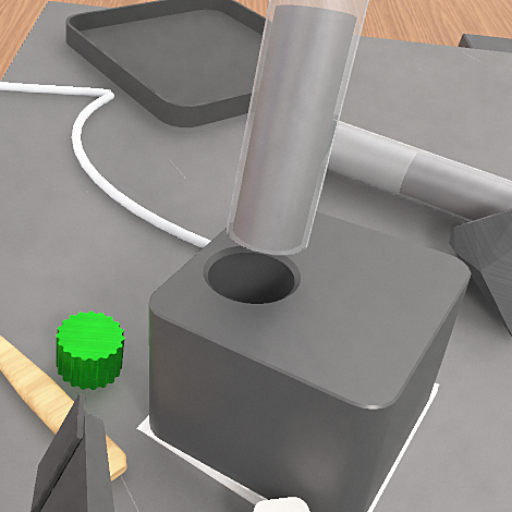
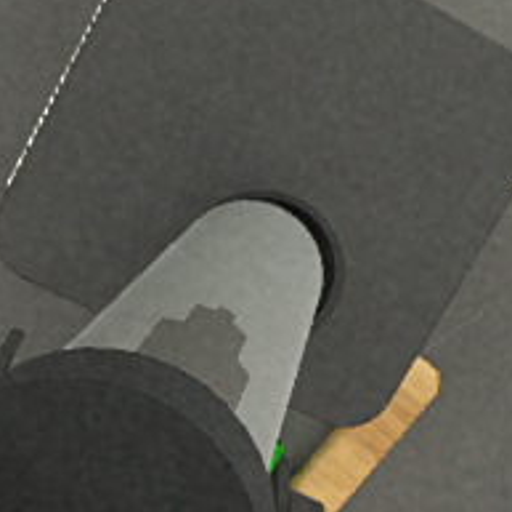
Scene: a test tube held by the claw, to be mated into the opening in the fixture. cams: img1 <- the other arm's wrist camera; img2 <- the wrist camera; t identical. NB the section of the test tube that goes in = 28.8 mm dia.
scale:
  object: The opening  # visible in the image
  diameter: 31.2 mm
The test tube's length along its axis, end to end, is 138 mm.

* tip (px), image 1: [266, 238]
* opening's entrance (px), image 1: [251, 273]
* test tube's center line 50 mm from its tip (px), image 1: [296, 98]
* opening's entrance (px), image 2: [260, 273]
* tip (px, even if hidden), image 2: [249, 273]
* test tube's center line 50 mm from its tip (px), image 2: [212, 333]
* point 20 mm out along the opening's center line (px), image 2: [267, 304]
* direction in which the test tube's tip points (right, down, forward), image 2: [0.03, -0.16, 0.99]
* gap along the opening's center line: 13.3 mm
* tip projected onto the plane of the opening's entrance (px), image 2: [245, 254]
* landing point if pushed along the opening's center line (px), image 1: [262, 268]
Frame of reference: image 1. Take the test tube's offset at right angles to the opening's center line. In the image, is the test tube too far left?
No
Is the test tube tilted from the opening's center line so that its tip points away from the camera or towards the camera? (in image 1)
towards
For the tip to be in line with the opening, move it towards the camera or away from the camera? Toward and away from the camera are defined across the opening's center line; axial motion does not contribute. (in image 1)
towards
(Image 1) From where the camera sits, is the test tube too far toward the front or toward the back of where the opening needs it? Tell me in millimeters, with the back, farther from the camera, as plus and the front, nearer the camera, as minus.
+3.4 mm
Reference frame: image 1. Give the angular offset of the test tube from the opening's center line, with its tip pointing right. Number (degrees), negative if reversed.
-5
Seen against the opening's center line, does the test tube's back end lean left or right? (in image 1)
right
